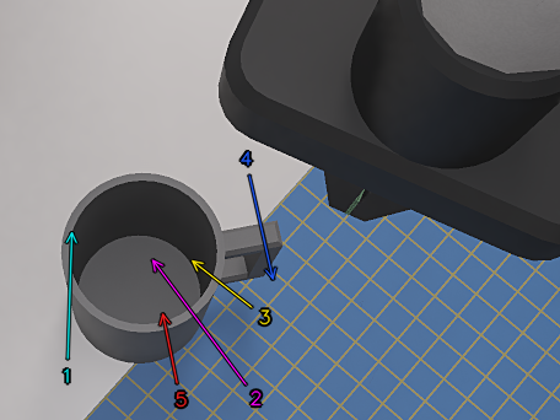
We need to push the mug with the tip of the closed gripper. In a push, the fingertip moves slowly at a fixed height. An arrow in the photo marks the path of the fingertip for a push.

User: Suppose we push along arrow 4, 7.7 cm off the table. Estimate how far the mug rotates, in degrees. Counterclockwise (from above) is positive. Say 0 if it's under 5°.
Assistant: -30
